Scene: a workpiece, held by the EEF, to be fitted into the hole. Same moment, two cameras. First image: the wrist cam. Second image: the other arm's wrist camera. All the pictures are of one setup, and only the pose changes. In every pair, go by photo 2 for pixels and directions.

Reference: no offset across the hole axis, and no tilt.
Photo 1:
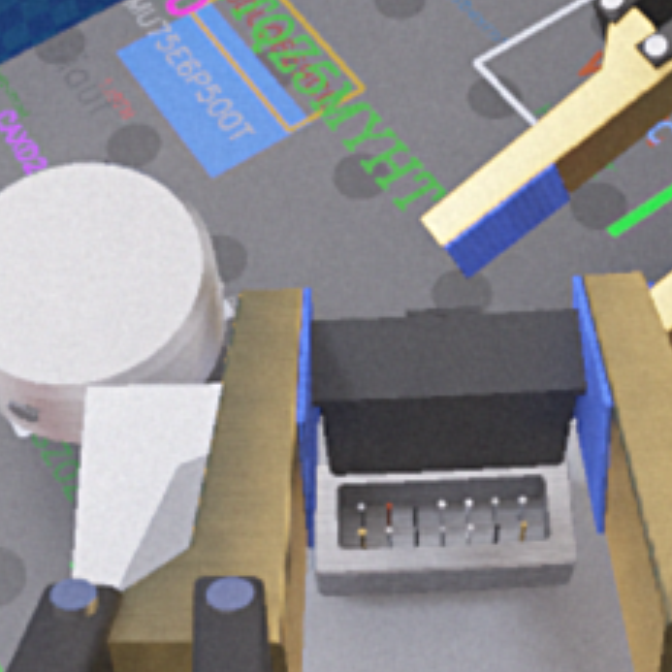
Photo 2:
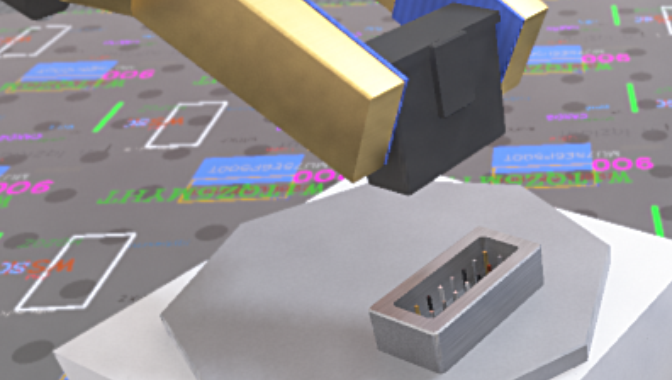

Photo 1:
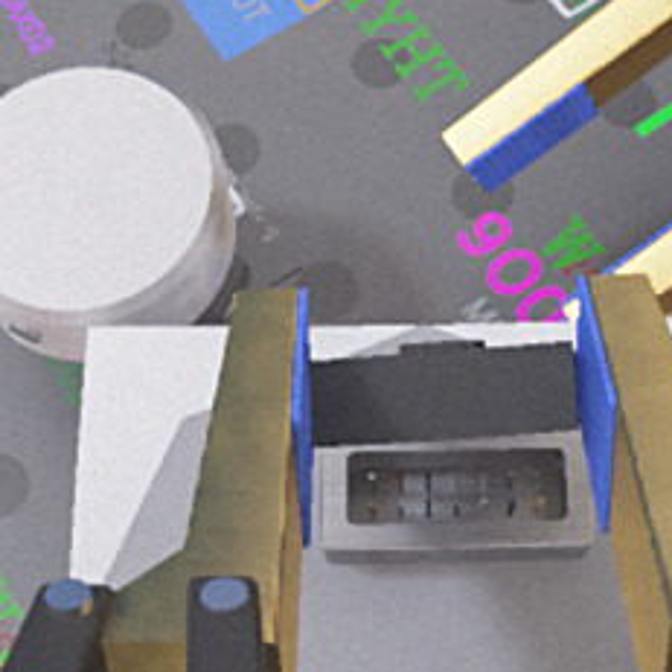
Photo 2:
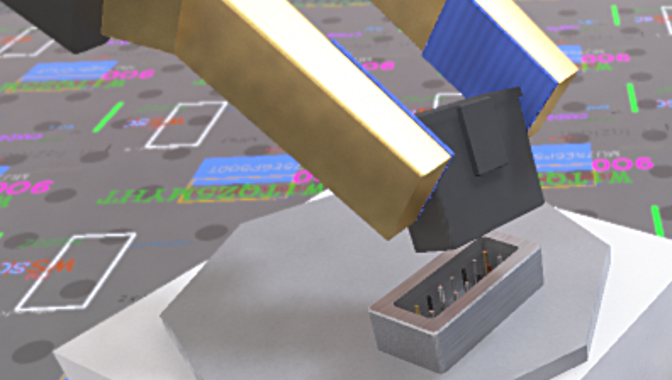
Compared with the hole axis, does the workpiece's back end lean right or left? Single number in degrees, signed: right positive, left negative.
-8
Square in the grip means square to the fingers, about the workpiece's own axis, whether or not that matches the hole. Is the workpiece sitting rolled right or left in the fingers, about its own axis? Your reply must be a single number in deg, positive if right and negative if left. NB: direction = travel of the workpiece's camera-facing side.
2

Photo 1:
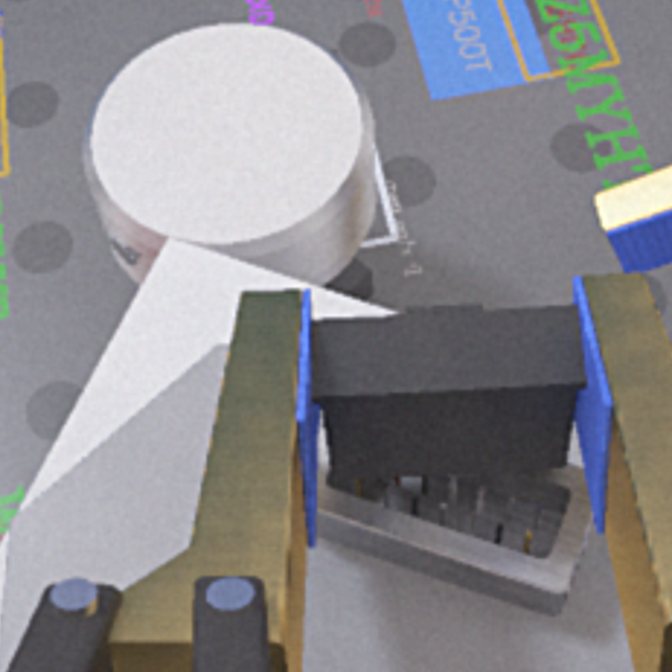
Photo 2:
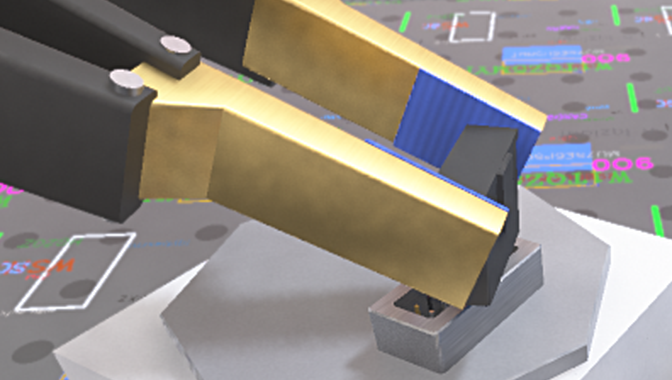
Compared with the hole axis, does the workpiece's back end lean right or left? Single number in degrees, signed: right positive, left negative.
3
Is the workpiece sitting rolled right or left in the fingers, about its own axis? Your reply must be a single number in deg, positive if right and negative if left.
0
